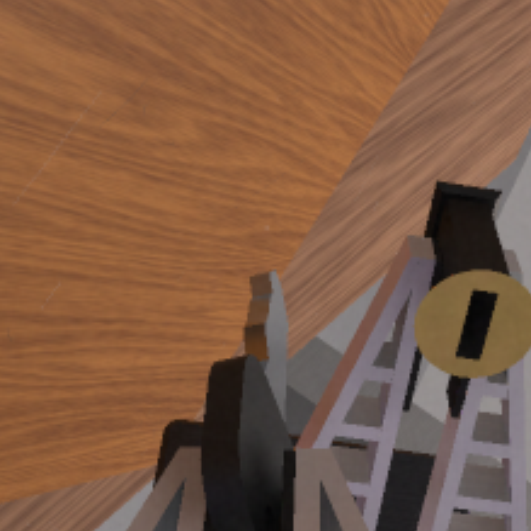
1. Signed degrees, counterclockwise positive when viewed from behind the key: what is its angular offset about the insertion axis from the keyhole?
+24.0
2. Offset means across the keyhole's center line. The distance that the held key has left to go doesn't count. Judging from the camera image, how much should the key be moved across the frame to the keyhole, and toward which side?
23.2 mm toward the right
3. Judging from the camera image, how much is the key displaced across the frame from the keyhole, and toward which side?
23.2 mm toward the left
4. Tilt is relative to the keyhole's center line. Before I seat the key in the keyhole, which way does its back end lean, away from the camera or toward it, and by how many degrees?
Away from the camera, by 8.4 degrees.
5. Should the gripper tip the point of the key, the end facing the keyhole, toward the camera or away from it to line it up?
Away from it
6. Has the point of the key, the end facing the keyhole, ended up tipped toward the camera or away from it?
Toward the camera
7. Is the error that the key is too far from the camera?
No
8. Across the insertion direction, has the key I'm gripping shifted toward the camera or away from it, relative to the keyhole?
It has shifted toward the camera.
